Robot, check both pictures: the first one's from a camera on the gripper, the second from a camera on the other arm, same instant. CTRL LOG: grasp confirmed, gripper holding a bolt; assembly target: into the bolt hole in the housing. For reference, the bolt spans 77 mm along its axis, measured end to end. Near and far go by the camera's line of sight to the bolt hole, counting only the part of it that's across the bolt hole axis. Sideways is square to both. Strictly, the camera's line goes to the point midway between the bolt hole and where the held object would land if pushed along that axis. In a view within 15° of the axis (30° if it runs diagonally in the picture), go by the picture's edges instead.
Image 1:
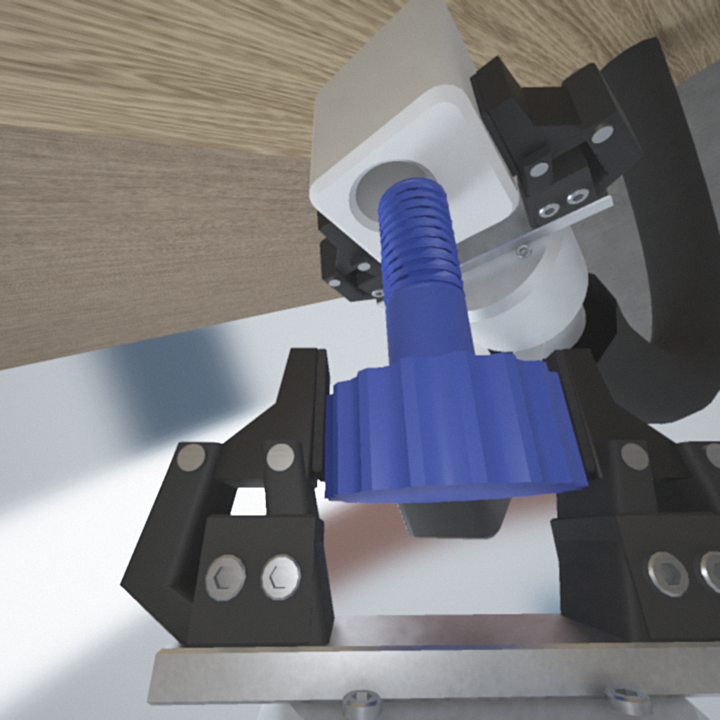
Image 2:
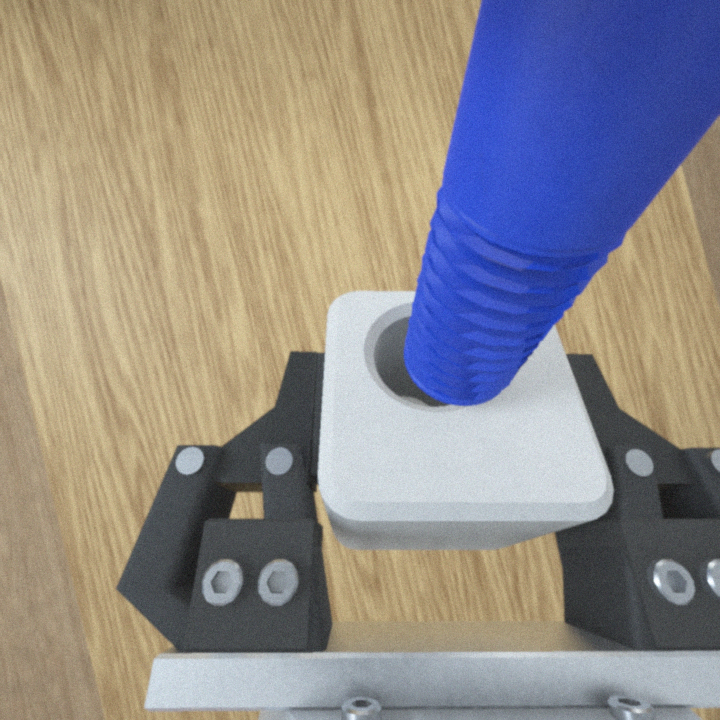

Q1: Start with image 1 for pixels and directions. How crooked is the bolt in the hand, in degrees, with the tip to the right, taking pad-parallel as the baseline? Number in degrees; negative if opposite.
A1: -1.5

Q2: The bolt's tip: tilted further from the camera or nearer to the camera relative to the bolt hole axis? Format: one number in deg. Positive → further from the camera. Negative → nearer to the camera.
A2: -1.1

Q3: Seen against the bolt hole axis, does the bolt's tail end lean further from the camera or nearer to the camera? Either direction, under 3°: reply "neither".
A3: neither

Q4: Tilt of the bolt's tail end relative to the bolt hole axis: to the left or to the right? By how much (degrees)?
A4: right, 0.7°

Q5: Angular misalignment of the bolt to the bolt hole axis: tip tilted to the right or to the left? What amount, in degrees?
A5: left, 0.7°
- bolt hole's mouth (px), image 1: (393, 200)
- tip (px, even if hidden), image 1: (412, 205)
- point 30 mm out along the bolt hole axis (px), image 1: (400, 286)
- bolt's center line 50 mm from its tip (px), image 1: (432, 368)
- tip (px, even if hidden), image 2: (456, 359)
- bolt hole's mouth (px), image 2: (430, 351)
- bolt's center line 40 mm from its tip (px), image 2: (566, 123)
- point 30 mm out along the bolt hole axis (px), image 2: (474, 214)
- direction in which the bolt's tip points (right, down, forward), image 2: [-0.02, 0.52, 0.85]
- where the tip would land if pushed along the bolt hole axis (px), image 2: (453, 365)
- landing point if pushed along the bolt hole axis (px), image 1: (411, 199)

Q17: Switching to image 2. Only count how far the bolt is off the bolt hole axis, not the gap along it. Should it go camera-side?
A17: No.

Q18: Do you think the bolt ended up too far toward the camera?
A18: Yes
